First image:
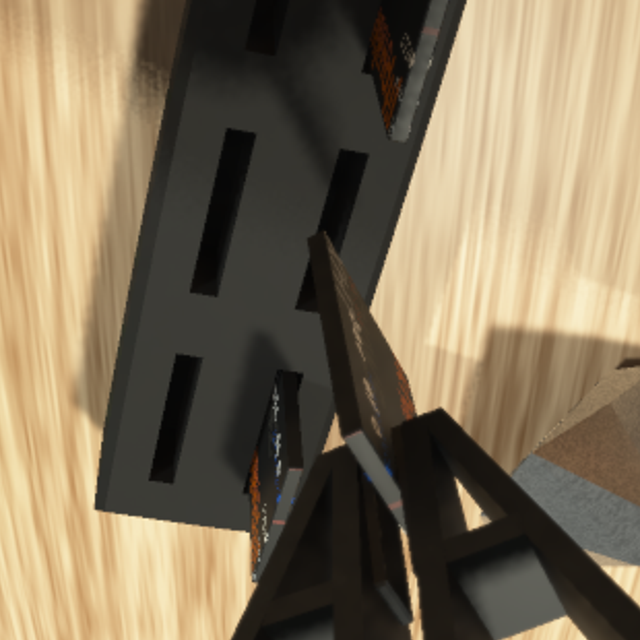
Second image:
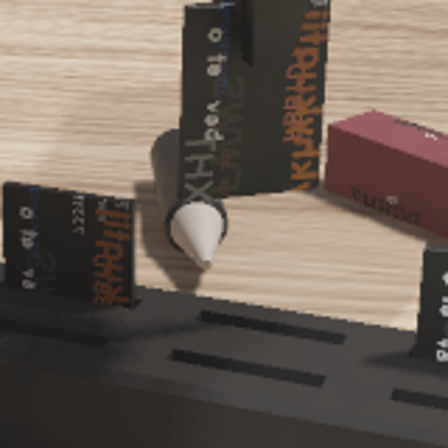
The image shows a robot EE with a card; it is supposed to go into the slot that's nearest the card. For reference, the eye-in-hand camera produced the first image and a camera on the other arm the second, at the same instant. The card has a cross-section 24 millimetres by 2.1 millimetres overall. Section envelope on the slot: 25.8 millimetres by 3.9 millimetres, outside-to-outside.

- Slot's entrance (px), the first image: (330, 234)
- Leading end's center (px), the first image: (359, 310)
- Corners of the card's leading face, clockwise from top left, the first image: (306, 237), (323, 229), (407, 376), (391, 383)
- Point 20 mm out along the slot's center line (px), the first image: (342, 325)
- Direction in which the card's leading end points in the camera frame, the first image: [-0.10, -0.47, 0.88]
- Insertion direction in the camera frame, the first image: [-0.06, -0.46, 0.89]
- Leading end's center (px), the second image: (248, 194)
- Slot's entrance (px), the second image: (270, 327)
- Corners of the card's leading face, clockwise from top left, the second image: (177, 198), (312, 185), (318, 189), (181, 203)
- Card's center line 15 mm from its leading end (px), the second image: (253, 106)
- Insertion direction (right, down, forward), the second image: [-0.02, 0.91, 0.41]
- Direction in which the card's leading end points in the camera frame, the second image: [-0.03, 0.93, 0.37]
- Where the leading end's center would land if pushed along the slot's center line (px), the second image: (243, 321)
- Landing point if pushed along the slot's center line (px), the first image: (342, 205)
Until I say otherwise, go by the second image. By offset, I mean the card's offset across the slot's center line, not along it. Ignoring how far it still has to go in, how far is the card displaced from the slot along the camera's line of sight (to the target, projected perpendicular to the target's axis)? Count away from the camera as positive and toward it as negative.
+2 mm
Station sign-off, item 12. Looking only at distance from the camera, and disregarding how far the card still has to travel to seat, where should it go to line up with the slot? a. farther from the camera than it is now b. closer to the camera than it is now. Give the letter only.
b
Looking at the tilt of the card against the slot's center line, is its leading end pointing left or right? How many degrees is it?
1 degree left
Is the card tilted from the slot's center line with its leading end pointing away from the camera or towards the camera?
Towards
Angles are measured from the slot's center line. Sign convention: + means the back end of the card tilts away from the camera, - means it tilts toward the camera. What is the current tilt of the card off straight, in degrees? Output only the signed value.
+2
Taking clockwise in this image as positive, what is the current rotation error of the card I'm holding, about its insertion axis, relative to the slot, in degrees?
-39°
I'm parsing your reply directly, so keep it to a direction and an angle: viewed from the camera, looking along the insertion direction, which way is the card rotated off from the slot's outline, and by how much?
counterclockwise 39°
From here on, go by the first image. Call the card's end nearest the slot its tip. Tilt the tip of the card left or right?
Right
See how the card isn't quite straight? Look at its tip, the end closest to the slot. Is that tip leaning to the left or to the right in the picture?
Left
